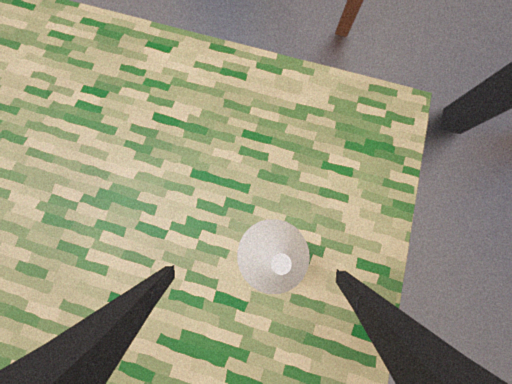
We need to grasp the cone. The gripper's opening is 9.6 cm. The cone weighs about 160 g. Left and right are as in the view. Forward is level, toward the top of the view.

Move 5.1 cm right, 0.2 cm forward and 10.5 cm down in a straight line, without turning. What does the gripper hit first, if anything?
The cone
